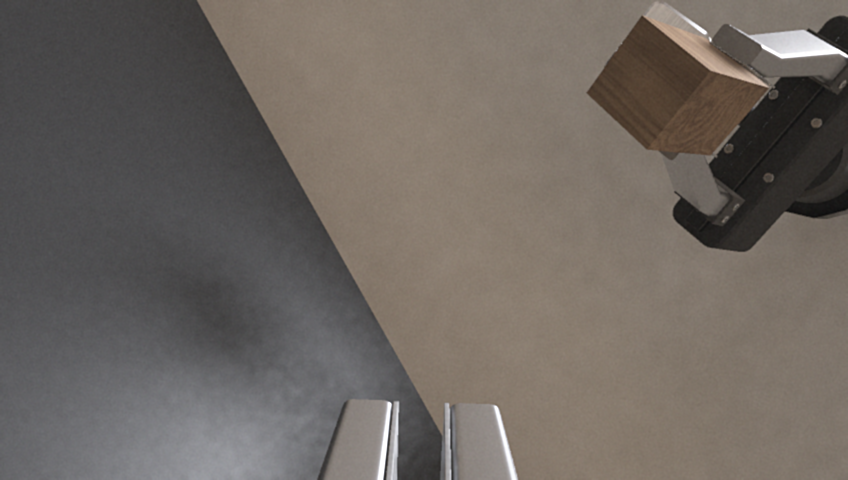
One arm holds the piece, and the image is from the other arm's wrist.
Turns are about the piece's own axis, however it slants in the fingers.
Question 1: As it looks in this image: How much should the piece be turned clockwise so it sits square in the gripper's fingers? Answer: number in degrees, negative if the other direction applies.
-4
